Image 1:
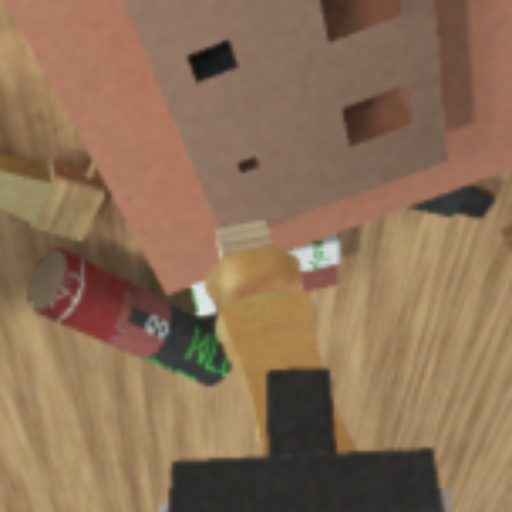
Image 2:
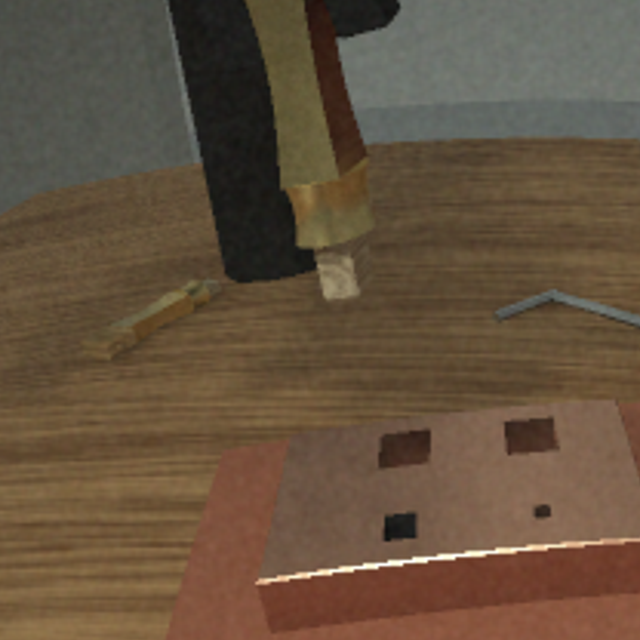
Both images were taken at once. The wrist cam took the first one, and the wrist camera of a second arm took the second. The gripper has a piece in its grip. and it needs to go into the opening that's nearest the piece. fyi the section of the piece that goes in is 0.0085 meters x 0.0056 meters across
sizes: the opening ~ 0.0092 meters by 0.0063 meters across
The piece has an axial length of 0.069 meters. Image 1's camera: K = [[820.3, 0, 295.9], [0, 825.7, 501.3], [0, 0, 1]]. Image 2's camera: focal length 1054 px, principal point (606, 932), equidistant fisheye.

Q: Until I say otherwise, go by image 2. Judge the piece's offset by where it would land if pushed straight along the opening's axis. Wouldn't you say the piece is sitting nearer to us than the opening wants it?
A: Yes
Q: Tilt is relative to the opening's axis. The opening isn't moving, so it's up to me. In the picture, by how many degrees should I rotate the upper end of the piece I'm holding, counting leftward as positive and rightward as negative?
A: -3°
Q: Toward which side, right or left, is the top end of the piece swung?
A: left
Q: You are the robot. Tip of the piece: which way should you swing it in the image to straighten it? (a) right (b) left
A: b
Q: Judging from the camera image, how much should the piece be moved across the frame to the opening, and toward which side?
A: 2.2 mm toward the right
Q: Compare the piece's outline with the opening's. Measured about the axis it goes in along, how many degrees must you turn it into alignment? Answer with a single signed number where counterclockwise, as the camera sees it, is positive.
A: +12 degrees
